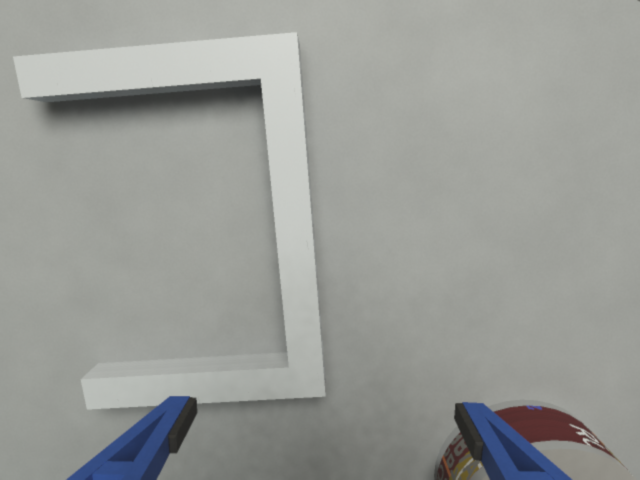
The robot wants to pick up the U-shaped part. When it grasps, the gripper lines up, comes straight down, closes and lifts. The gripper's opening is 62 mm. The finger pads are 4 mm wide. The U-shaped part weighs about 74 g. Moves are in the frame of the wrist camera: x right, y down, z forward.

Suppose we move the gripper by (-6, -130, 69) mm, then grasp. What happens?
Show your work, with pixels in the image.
Open fingertips: (231, 19) and (383, 19)
Their height above the table: 4 mm
Way in: clear.
Between the pads: nothing. They close 5 mm to the side of it.
Answer: The fingers miss it, and close on air.
